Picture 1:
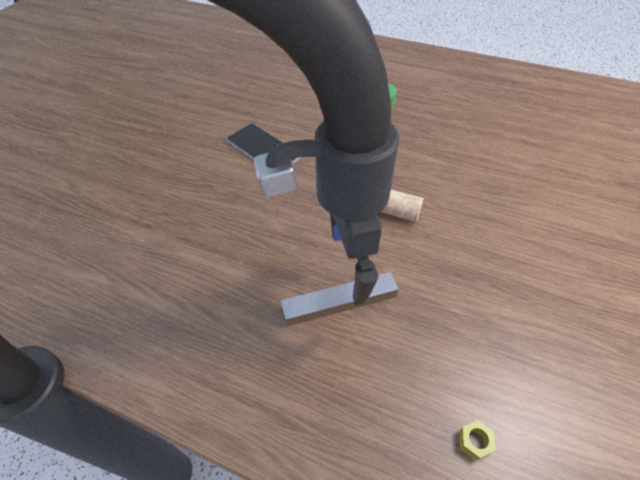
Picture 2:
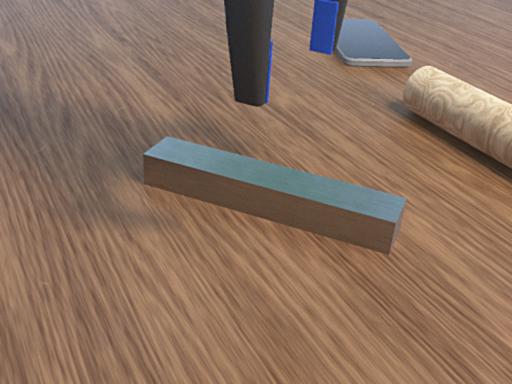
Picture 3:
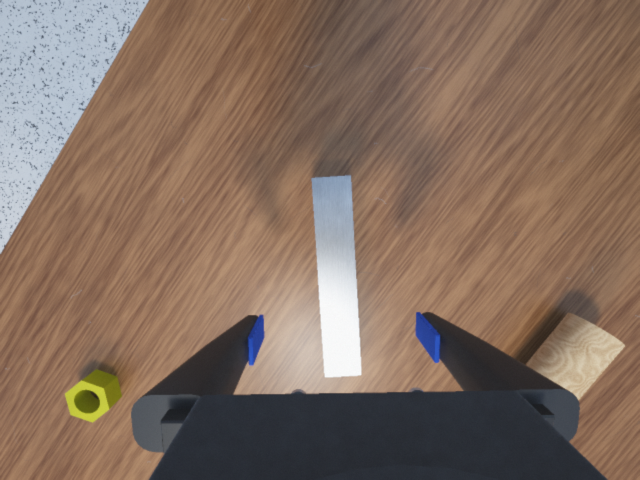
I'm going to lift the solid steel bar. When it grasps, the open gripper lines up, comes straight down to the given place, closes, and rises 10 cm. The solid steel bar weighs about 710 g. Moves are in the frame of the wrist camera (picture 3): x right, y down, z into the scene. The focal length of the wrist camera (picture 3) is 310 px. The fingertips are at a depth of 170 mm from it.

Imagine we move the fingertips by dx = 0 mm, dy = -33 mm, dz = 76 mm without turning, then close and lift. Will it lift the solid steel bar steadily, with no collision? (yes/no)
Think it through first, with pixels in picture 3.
Open fingertips: [281, 258] and [386, 256]
Their height above the table: 5 mm
Way in: clear.
The fingers overlap it by 16 mm from their tips.
Width at the pads: 28 mm
Once gripped, the pads press on it head-on.
Weight: about 710 g
Center of mass: [336, 277], 15 mm horizontally from the middle of where it's gripped
The pads can hold that.
Answer: yes

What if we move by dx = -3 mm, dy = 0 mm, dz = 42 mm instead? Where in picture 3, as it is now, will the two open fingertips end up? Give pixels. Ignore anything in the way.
[270, 308] and [391, 307]

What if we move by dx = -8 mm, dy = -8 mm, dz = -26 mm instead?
[238, 323] and [416, 320]

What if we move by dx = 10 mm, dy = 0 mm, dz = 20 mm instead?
[285, 316] and [420, 314]

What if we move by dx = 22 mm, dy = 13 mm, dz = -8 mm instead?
[303, 355] and [462, 352]
